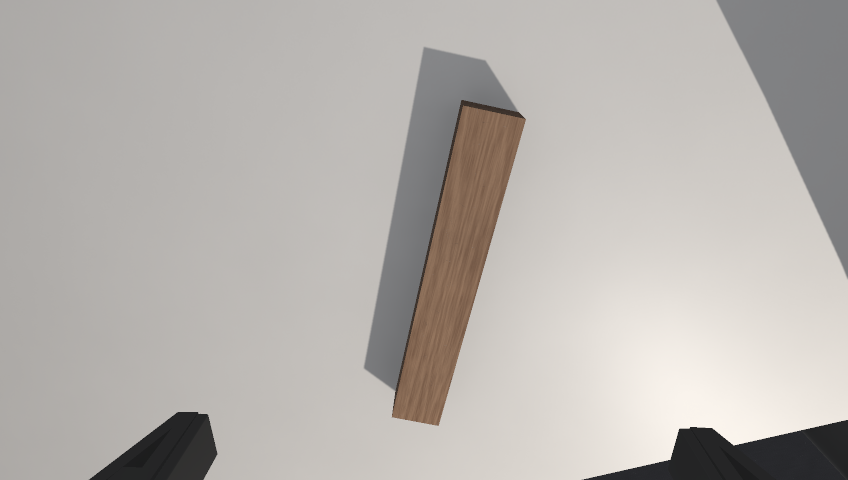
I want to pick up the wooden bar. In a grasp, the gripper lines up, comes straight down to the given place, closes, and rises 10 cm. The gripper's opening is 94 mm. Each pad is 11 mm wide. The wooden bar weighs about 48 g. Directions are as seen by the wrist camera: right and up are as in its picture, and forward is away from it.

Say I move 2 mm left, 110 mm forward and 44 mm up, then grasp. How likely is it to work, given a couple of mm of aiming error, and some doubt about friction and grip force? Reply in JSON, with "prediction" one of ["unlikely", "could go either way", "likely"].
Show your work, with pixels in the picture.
Open fingertips: (321, 231) and (533, 234)
Their height above the table: 16 mm
Way in: clear.
The fingers overlap it by 4 mm from their tips.
Width at the pads: 25 mm
Once gripped, the pads press on it head-on.
Weight: about 48 g
Center of mass: (448, 280), 27 mm horizontally from the middle of where it's gripped
The pads can hold that.
Answer: {"prediction": "likely"}

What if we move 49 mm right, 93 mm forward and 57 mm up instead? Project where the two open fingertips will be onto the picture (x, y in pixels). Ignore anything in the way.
(435, 200) and (668, 203)

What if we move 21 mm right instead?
(313, 433) and (775, 448)

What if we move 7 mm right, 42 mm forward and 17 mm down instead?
(301, 432) and (619, 442)

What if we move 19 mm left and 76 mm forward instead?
(256, 348) and (509, 354)
